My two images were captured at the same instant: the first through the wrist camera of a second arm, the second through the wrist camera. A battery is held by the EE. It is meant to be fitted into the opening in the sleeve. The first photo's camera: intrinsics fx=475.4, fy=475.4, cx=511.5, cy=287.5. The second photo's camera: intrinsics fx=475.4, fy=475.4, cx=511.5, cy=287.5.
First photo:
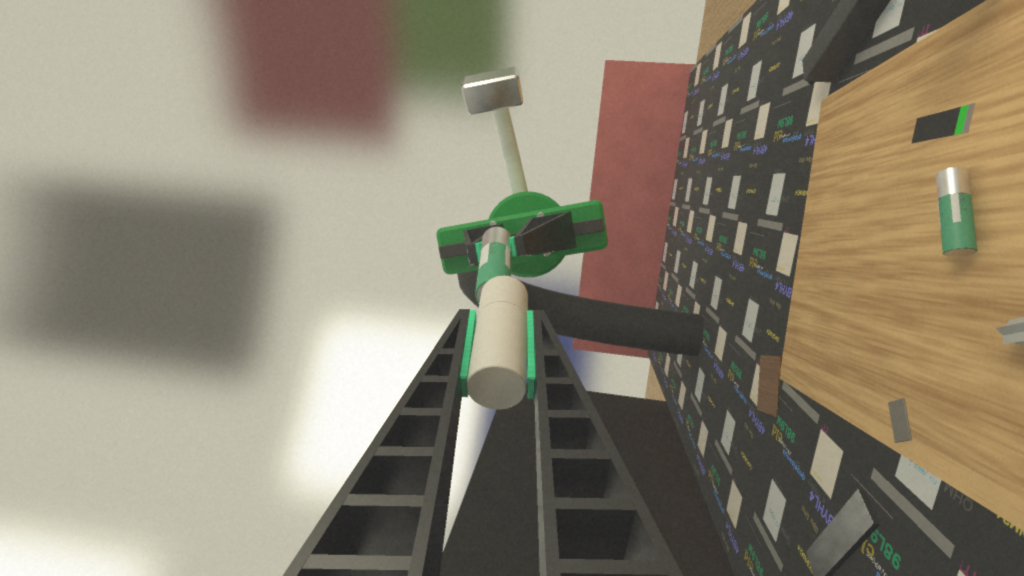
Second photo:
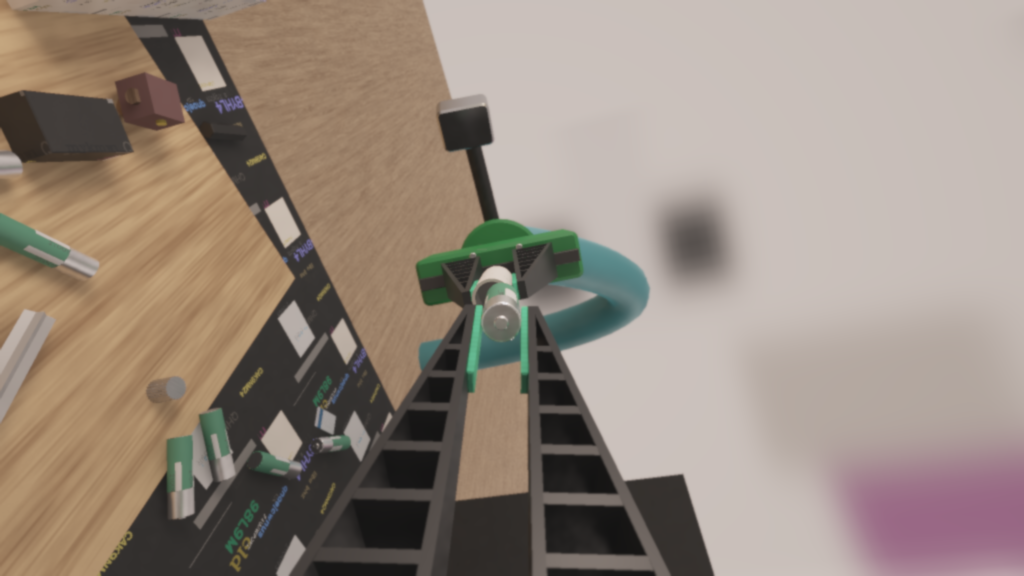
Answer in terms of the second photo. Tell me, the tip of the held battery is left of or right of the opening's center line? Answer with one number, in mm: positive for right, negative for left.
5

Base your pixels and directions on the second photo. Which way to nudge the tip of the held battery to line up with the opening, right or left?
Left

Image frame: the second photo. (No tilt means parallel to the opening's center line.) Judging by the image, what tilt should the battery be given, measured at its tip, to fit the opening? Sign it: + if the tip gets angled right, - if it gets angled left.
1.6°

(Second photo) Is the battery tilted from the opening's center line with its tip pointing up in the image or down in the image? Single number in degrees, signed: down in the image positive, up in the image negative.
-0.1
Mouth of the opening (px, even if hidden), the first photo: (504, 295)
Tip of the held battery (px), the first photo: (493, 295)
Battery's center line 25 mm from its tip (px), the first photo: (495, 264)
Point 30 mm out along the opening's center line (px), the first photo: (507, 259)
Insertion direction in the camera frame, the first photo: [-0.03, 0.54, -0.84]
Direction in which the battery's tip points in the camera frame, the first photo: [-0.01, 0.53, -0.85]
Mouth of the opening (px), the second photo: (492, 298)
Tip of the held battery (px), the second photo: (502, 297)
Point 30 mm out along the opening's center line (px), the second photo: (487, 311)
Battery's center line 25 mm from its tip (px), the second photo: (501, 308)
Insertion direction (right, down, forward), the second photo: [0.01, -0.15, 0.99]
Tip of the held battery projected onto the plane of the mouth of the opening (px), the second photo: (502, 297)
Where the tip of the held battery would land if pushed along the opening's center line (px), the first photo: (492, 296)
